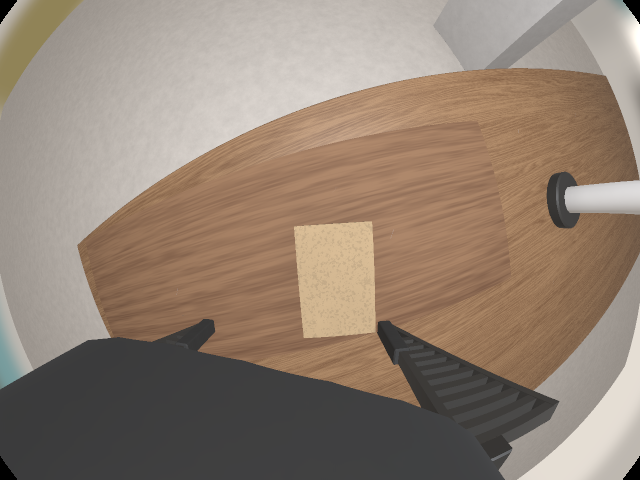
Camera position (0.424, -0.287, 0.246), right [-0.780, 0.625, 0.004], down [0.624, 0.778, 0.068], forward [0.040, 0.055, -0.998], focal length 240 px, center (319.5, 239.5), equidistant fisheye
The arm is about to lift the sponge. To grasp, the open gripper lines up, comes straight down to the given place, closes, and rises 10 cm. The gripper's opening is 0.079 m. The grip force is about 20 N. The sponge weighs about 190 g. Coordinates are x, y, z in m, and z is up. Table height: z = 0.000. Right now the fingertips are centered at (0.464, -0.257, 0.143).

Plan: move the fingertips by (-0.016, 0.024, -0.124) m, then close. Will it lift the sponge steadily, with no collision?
Yes.

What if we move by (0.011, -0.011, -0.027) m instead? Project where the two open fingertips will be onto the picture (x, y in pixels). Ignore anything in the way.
(209, 302) and (339, 305)

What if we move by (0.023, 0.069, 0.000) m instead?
(274, 426) and (405, 420)

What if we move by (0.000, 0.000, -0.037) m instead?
(237, 303) and (363, 303)

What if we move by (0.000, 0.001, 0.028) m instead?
(190, 353) and (394, 358)
